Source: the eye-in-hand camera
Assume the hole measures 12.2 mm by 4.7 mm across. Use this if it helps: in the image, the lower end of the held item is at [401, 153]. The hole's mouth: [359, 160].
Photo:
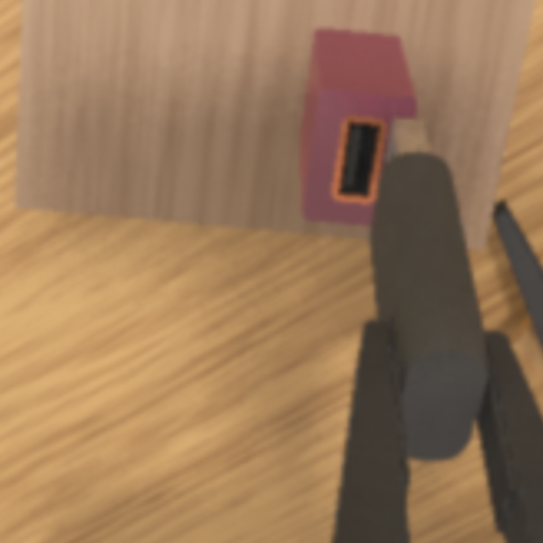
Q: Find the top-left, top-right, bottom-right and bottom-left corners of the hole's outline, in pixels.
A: [348, 120], [381, 124], [369, 198], [337, 195]

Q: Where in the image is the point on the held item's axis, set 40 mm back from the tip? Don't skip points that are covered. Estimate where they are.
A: [432, 362]

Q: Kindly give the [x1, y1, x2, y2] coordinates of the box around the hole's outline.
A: [337, 120, 381, 198]

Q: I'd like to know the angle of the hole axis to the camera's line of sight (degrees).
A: 30°

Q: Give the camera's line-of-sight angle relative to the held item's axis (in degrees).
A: 36°

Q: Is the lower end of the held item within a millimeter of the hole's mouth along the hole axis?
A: Yes

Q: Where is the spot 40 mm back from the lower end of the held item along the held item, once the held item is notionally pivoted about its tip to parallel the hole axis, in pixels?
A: [440, 331]

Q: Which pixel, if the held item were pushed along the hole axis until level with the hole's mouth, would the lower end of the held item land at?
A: [401, 150]

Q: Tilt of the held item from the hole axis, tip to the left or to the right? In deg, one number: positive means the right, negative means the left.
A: 2

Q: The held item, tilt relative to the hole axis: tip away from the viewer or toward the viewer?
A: Toward

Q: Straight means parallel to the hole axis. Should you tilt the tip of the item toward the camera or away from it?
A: away
